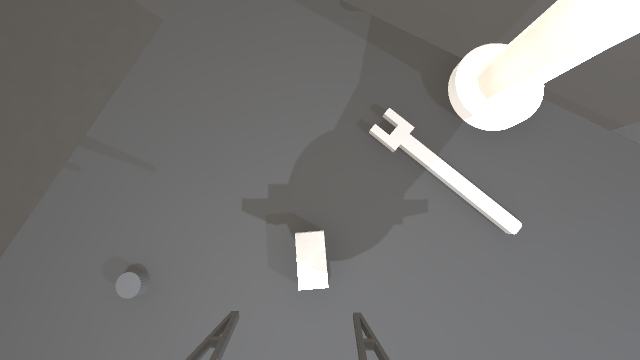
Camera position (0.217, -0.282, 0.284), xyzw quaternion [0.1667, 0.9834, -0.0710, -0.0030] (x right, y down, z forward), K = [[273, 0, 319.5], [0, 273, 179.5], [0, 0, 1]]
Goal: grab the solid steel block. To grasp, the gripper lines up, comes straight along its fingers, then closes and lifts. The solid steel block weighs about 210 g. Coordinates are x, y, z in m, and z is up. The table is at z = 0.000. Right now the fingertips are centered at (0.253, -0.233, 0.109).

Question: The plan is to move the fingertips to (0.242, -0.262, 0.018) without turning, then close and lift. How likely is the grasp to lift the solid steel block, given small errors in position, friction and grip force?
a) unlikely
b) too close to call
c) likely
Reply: b
